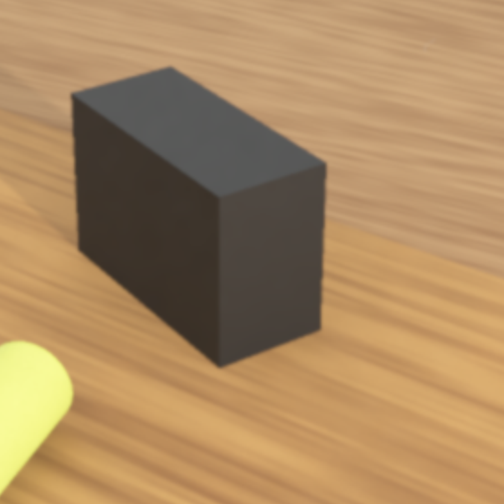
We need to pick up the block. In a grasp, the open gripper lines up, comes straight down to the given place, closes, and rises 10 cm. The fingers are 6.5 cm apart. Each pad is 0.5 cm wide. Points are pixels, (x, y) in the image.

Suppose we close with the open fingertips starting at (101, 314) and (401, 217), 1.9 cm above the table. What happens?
It's held firmly, and lifts cleanly.
